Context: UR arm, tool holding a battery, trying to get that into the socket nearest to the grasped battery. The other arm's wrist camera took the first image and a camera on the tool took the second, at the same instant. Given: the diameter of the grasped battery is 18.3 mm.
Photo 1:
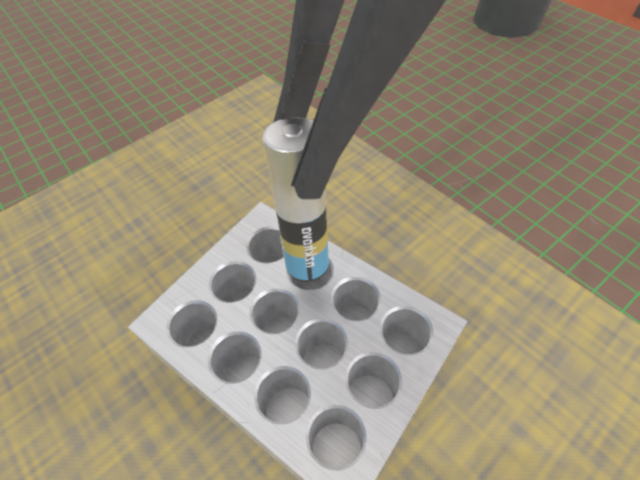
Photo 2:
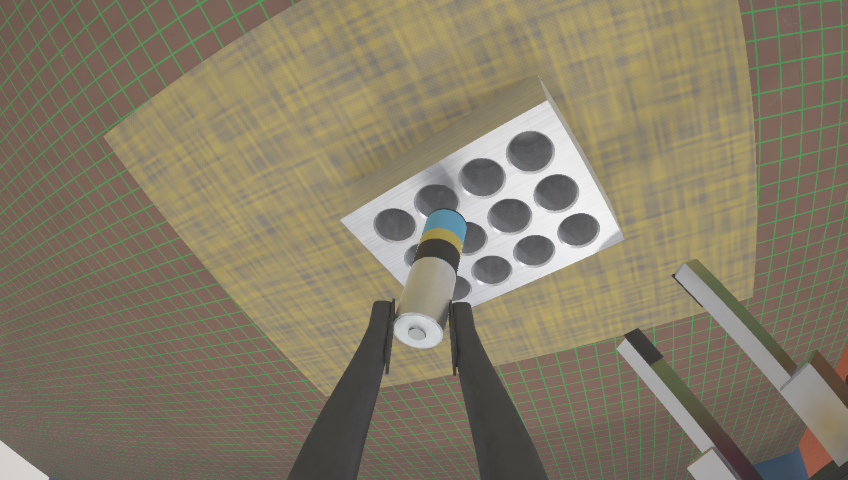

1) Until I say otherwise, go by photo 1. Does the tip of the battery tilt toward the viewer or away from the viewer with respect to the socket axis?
toward
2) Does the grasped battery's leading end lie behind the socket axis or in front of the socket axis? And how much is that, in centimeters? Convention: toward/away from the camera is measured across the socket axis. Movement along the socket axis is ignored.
0.56 cm in front
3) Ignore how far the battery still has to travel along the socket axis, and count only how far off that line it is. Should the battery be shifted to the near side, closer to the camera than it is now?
No
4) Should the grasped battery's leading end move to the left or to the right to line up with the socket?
right
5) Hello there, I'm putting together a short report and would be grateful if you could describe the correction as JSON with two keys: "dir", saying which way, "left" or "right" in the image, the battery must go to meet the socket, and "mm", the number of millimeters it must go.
{"dir": "right", "mm": 0.9}
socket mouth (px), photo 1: (310, 270)
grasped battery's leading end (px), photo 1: (307, 264)
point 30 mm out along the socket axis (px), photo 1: (305, 230)
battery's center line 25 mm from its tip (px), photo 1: (302, 223)
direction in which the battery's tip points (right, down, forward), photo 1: [0.05, 0.66, 0.75]
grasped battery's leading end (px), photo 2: (446, 224)
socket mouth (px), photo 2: (436, 203)
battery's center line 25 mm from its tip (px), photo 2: (437, 259)
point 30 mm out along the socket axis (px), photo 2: (431, 243)
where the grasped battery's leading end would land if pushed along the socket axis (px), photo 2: (448, 207)
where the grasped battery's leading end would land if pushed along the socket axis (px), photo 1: (309, 280)
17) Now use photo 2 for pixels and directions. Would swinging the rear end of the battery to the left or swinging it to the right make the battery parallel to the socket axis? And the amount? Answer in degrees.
6° right
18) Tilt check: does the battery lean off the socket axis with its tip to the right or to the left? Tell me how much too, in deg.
6° right
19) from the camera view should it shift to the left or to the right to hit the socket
to the left
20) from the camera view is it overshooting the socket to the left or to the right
to the right
